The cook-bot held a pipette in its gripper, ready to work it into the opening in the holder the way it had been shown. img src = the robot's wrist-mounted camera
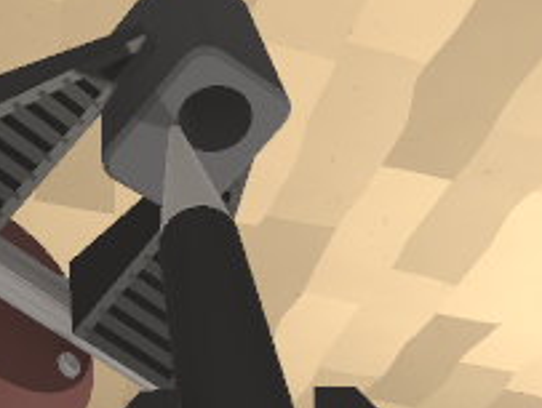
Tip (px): [175, 130]
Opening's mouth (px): [214, 119]
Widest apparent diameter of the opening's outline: 77 px
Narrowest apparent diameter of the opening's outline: 65 px
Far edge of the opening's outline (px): [221, 150]
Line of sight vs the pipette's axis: 24 degrees
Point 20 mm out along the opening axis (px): [232, 186]
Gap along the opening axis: 1.8 mm
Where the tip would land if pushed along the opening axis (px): [174, 125]

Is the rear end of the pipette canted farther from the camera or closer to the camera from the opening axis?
Closer

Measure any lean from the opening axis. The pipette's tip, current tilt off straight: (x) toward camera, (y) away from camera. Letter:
y

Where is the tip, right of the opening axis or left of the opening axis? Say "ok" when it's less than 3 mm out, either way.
Left
